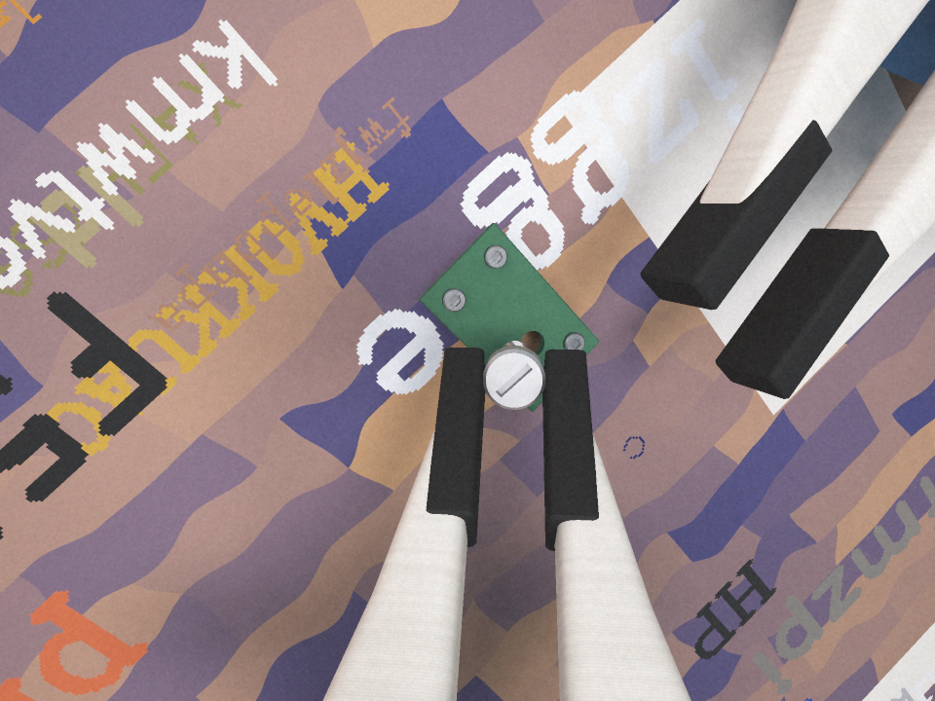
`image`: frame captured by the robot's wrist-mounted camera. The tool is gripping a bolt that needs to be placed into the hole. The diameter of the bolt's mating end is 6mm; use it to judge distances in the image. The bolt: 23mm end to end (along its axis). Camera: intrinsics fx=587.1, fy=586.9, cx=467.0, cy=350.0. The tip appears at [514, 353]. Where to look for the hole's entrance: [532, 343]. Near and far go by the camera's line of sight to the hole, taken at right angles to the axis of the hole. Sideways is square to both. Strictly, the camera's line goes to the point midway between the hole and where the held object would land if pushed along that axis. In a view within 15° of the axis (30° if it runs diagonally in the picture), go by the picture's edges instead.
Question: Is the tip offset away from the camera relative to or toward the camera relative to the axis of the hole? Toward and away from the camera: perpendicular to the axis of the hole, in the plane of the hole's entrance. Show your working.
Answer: Tip at [514, 353], hole at [532, 343]
Gap along the axis ≈ 14.5 mm
Pushed straight in, it lands at [493, 341]
Its miss has a component of 35.6 px toward the camera
Scale that way ≈ 3.78 px/mm
Offset = 35.6 / 3.78 = 9.4 mm
Answer: Toward
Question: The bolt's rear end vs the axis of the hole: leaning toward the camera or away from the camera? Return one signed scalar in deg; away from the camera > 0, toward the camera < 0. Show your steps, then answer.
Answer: Tip at [514, 353]
20 mm back along its center line: [514, 376]
If it were straight, that would be at [552, 375]
The difference has a component of 29.9 px toward the camera
At about 4.87 px/mm, that's 29.9 / 4.87 = 6.1 mm
Its rear end leans asin(6.1 / 20) = 18° that way, so its tip points away from the camera
Answer: -18
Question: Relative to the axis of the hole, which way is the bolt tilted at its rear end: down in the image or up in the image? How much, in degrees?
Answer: Down, 10 deg
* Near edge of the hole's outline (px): [521, 338]
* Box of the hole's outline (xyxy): [520, 331, 544, 356]
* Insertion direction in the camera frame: [-0.28, -0.19, 0.94]
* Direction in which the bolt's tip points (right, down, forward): [0.08, -0.21, 0.97]
